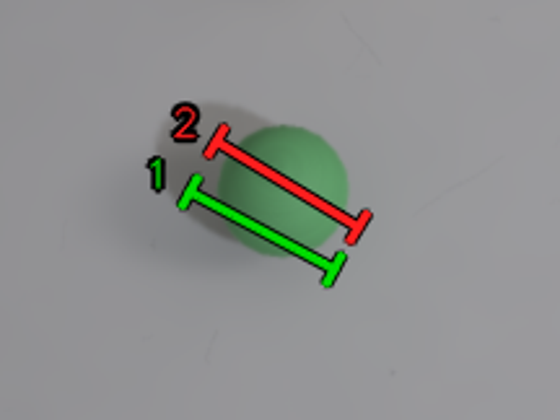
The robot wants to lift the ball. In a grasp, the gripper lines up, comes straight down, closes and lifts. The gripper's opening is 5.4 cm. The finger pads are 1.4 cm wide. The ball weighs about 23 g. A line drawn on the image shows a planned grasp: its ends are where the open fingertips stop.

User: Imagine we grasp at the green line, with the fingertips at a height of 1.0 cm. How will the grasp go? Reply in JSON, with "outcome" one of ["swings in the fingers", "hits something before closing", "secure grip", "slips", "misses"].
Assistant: {"outcome": "secure grip"}
